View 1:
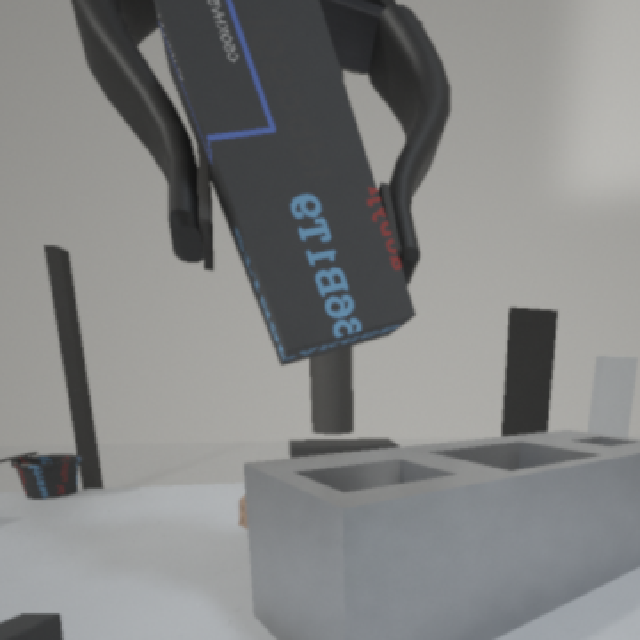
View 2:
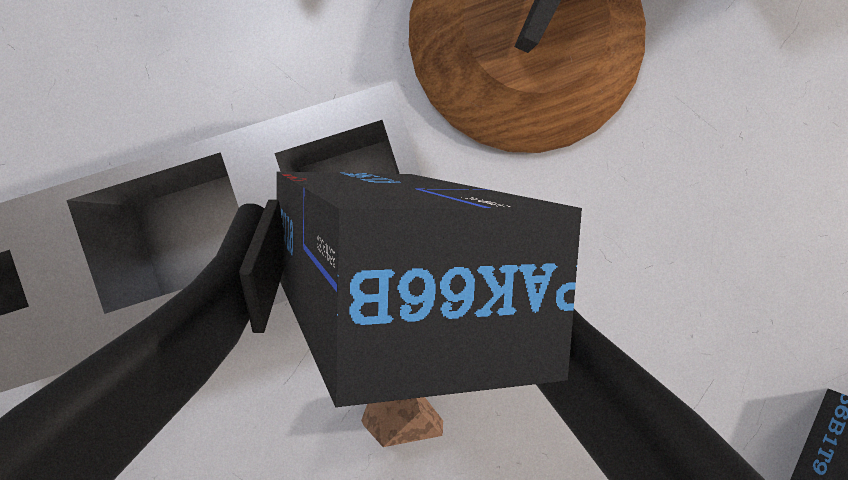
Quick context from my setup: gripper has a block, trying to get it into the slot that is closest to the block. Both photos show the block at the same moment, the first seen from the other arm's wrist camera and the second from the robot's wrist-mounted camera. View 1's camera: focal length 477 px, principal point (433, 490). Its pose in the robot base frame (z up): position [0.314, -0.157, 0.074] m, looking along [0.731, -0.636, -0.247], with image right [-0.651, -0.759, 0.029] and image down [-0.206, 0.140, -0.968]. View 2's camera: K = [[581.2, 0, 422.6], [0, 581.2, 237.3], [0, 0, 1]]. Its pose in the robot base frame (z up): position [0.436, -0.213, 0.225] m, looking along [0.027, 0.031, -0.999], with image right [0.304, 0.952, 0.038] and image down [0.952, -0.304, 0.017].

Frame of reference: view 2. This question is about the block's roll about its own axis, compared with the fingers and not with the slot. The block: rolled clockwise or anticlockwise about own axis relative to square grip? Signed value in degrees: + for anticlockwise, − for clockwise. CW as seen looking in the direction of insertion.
-1.7

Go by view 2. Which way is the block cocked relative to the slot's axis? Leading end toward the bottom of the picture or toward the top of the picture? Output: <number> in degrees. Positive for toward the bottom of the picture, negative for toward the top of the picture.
-8.6

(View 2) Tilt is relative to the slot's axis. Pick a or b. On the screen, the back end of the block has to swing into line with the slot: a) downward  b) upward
b

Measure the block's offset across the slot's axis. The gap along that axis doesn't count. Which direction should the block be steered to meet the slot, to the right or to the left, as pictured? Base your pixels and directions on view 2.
It should be steered to the left.

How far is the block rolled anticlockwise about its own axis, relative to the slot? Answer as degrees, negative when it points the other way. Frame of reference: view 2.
-18.3

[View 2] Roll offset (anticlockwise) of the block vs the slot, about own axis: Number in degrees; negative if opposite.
-18.3

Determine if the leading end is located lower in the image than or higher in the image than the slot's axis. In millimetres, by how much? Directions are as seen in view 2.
14 mm lower

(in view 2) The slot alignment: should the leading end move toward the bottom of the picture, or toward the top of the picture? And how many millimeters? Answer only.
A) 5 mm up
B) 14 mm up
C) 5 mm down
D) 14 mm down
B
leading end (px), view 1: (345, 342)
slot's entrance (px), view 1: (376, 473)
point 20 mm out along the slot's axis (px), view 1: (376, 395)
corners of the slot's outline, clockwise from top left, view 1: (292, 472), (399, 459), (458, 474), (343, 492)
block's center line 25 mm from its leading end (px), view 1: (311, 245)
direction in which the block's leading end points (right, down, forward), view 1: [0.30, 0.93, 0.22]
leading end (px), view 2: (345, 222)
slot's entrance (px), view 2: (341, 176)
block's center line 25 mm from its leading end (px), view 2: (370, 239)
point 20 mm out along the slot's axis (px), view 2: (333, 170)
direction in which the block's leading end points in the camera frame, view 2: [-0.33, -0.16, 0.93]
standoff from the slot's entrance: 33 mm
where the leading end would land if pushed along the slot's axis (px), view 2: (356, 223)
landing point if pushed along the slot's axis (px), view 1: (347, 463)

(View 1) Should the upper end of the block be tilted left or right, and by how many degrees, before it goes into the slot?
Right, 18.9 degrees

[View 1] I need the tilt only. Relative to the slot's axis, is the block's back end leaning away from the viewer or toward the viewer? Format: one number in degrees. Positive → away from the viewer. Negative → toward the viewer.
4.2

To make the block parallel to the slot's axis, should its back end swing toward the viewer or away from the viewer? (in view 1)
toward
